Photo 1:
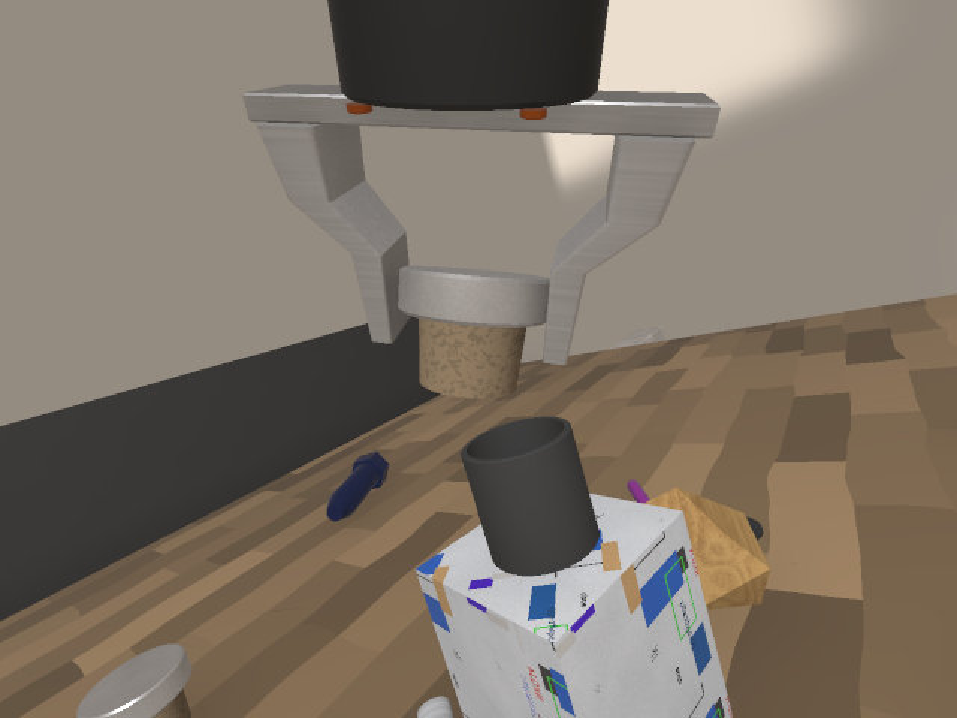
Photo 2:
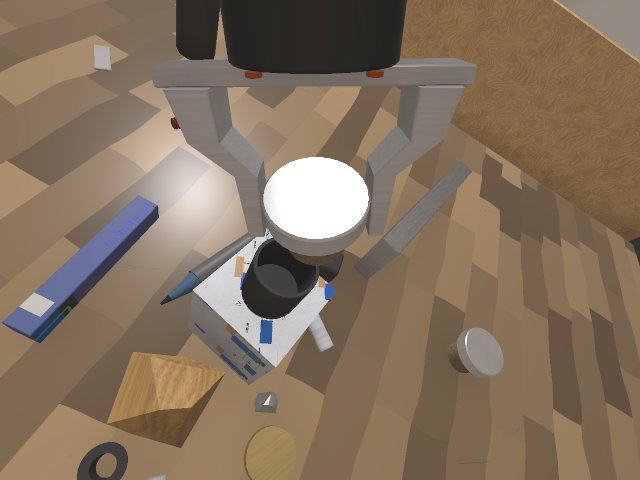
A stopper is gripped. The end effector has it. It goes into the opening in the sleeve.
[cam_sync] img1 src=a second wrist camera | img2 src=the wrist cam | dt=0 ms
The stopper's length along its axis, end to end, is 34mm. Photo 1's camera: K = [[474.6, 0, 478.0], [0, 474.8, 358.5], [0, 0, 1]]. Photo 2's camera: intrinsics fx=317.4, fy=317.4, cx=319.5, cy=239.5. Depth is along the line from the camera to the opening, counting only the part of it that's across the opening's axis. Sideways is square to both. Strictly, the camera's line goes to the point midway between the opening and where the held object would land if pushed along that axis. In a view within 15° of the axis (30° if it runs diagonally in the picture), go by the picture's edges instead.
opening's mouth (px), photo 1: [514, 437]
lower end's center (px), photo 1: [468, 383]
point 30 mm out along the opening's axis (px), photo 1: [489, 347]
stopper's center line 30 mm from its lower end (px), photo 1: [476, 284]
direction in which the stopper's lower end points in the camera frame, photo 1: [-0.08, 0.97, 0.22]
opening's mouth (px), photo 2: [287, 265]
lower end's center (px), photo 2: [316, 238]
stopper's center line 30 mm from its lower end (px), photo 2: [316, 200]
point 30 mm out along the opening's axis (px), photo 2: [306, 237]
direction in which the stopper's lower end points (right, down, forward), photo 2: [0.00, 0.53, 0.85]
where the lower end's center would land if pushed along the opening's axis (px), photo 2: [302, 257]
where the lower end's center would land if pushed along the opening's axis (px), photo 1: [487, 448]
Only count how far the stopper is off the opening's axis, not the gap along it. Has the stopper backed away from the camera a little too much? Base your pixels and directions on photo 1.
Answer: No
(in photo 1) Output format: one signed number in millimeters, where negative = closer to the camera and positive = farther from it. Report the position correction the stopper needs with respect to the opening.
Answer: 4
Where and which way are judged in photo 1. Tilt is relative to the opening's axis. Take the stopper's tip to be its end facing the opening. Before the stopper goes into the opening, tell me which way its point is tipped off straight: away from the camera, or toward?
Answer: Away
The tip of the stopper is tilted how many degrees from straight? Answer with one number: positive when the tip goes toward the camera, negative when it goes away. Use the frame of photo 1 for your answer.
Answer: -6.4°
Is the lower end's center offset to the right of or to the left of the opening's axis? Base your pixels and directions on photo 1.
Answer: left
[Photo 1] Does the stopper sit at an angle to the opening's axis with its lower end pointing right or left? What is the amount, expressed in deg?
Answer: left, 20.4°
